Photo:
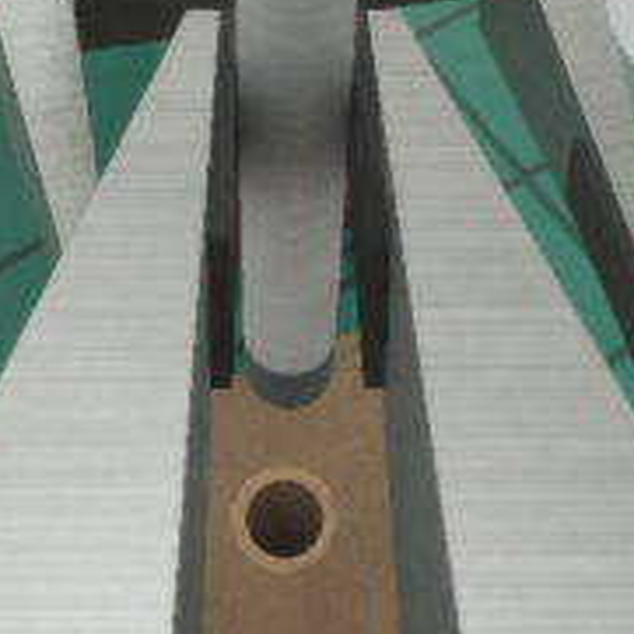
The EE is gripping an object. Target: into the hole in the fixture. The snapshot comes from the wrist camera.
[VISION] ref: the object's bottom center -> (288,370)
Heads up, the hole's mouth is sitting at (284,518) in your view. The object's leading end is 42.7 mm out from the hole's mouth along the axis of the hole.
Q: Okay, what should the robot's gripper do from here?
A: It's lined up and straight, so slide it straight in.
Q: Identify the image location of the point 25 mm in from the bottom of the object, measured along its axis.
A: (291,257)
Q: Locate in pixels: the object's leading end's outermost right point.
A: (323,372)
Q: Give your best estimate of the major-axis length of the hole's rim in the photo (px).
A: 79
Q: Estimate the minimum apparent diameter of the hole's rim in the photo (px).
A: 77
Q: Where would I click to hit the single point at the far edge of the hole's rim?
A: (285,479)
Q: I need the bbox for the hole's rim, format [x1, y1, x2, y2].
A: [245, 479, 323, 558]
